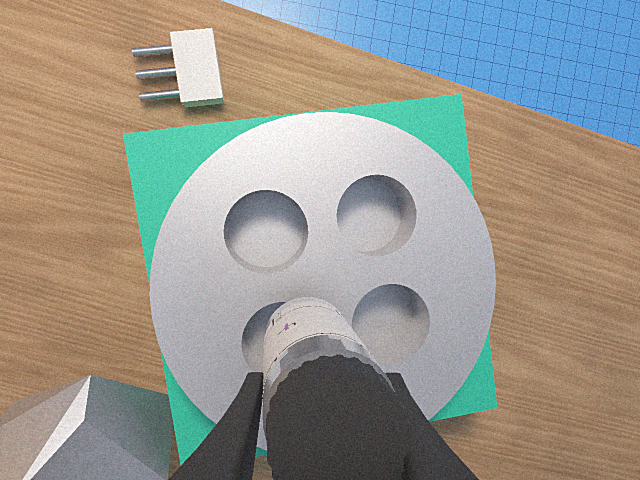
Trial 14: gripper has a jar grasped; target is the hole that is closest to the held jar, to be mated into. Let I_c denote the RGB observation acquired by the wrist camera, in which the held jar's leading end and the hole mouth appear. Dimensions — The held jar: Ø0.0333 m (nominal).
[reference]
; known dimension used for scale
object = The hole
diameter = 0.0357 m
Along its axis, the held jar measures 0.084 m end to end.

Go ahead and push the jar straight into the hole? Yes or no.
No. Move the jar 9.6 mm left and 5.0 mm away from the camera. Then slide it straight in.
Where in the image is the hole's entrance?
(283, 342)
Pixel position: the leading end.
(306, 337)
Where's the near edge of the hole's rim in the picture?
(274, 303)
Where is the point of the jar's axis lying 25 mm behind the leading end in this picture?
(312, 357)
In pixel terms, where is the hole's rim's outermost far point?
(292, 381)
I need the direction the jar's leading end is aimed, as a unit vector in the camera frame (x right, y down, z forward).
[-0.12, -0.06, 0.99]
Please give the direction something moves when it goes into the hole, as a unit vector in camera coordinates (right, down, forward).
[-0.12, -0.06, 0.99]
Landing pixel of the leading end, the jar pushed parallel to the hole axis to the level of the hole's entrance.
(302, 326)
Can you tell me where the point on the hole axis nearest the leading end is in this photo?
(285, 355)
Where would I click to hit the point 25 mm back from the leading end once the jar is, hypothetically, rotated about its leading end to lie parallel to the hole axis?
(312, 357)
